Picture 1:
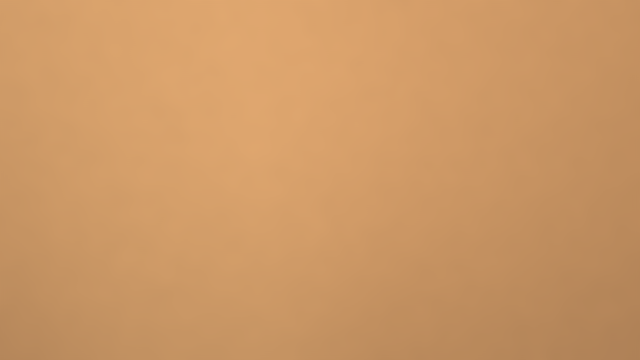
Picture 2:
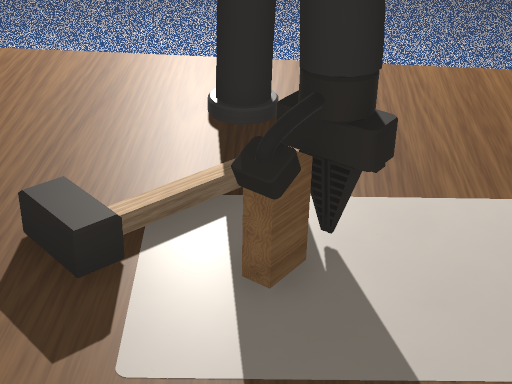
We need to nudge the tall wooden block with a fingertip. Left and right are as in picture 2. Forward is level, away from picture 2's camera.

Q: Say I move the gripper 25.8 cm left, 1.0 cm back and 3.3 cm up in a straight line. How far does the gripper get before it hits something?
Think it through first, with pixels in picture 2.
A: Path of the gripper's tip: (327, 230) to (46, 200)
Height above the table: 0.9 cm to 4.2 cm
After 3.1 cm, the body of the gripper hits the tall wooden block at (312, 156).
Answer: About 3.1 cm
